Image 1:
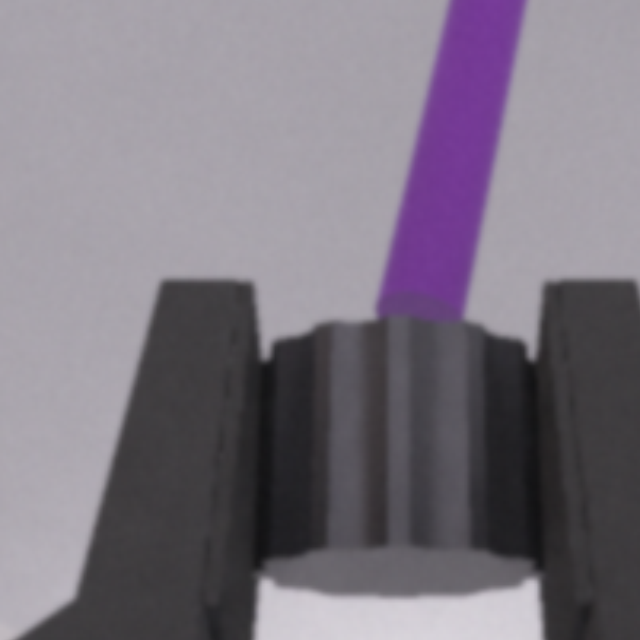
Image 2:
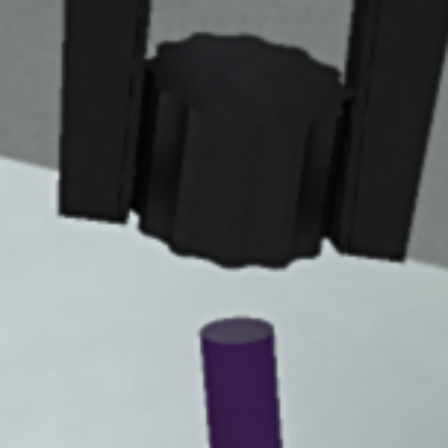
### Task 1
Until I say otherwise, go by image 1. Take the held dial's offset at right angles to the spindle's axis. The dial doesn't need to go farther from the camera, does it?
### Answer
Yes, it does.
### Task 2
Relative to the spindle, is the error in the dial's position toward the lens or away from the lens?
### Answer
Toward the lens
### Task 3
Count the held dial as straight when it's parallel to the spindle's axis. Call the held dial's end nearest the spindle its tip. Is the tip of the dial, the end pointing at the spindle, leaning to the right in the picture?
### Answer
No
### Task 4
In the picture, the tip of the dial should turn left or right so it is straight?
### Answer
right
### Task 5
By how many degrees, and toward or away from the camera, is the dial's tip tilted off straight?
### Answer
9 degrees, toward the camera.
